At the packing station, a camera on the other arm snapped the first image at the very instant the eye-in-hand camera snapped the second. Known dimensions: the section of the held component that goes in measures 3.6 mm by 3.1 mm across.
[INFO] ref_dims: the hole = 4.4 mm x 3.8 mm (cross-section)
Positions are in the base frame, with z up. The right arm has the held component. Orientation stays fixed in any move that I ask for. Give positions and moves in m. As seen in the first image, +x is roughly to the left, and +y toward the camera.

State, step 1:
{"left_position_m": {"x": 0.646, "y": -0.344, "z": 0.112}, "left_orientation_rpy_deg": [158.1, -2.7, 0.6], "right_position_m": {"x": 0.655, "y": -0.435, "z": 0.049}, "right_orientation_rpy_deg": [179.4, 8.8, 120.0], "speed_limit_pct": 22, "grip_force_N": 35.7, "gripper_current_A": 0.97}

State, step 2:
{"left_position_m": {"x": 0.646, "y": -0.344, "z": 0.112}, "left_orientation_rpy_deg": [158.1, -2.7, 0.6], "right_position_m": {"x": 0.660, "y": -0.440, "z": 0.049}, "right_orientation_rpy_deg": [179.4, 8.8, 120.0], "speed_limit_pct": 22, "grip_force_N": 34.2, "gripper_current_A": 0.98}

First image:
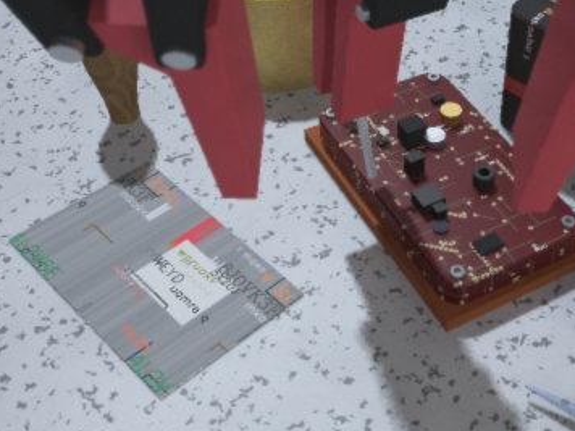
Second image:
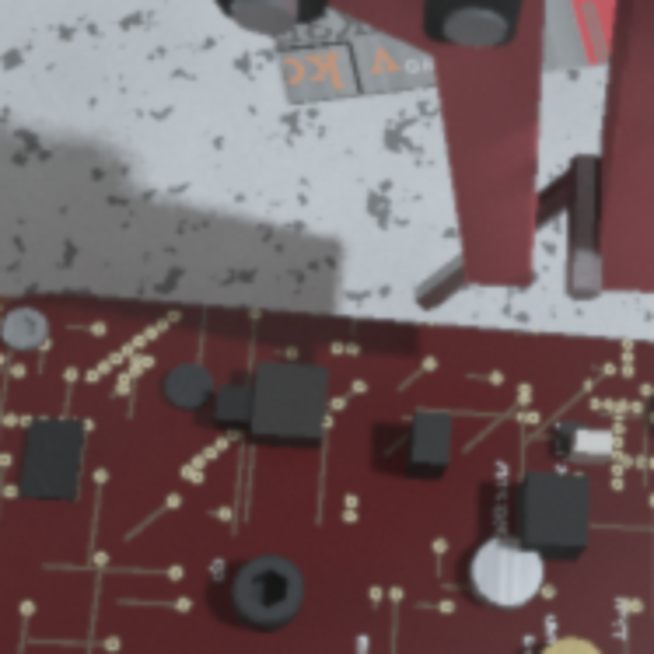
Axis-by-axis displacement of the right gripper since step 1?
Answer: {"x": 0.005, "y": -0.005, "z": 0.000}
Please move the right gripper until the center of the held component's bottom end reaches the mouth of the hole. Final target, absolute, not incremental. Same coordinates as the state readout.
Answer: {"x": 0.623, "y": -0.445, "z": 0.047}
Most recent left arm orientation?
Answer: [158.1, -2.7, 0.6]
